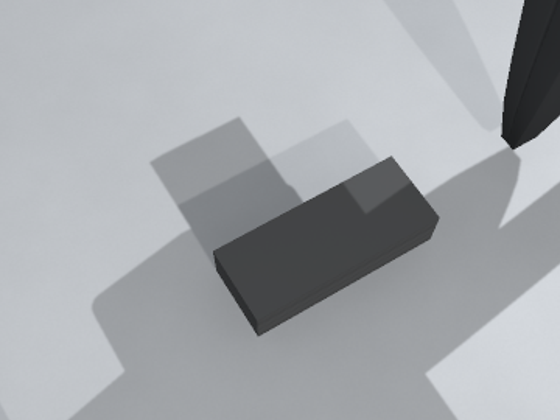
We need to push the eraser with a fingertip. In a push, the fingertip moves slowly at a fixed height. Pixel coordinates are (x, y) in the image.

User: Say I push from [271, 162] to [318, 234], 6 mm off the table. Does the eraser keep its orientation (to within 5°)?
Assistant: Yes
